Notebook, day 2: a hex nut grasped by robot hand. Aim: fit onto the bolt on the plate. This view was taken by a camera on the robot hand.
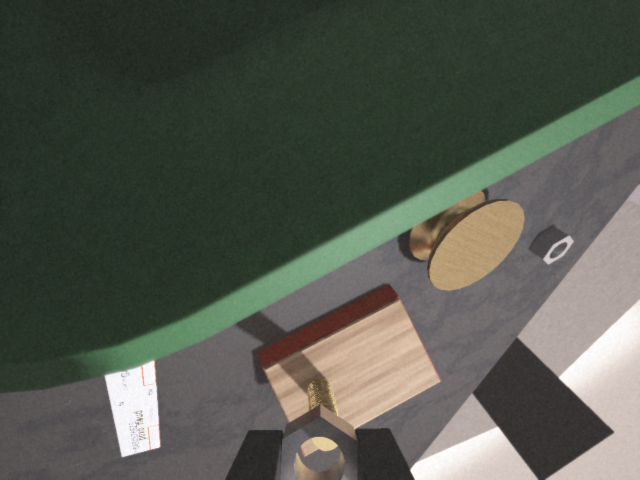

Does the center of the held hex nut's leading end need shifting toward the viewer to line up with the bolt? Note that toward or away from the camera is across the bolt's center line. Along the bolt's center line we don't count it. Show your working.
Leading end at (319, 446), bolt at (326, 433)
Gap along the axis ≈ 21.9 mm
Pushed straight on, it lands at (315, 410)
Its miss has a component of 24.9 px toward the viewer
Scale that way ≈ 2.95 px/mm
Offset = 24.9 / 2.95 = 8.4 mm
=> No
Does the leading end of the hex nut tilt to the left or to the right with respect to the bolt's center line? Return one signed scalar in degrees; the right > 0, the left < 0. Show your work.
Leading end at (319, 446)
10 mm back along its center line: (319, 464)
If it were straight, that would be at (321, 469)
The difference has a component of 1.7 px to the left
At about 4.0 px/mm, that's 1.7 / 4.0 = 0.4 mm
Its back end leans asin(0.4 / 10) = 2° that way, so its leading end points to the right
=> 2
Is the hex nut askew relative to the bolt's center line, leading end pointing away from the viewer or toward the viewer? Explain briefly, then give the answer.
Leading end at (319, 446)
10 mm back along its center line: (319, 464)
If it were straight, that would be at (321, 469)
The difference has a component of 5.2 px toward the viewer
At about 4.19 px/mm, that's 5.2 / 4.19 = 1.2 mm
Its back end leans asin(1.2 / 10) = 7° that way, so its leading end points away from the viewer
=> Away
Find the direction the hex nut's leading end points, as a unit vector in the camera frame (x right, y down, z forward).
[0.00, 0.20, 0.98]
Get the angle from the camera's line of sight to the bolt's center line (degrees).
28
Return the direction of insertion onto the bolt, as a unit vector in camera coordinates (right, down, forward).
[-0.06, 0.09, 0.99]
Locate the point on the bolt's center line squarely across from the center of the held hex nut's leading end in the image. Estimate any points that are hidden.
(333, 475)
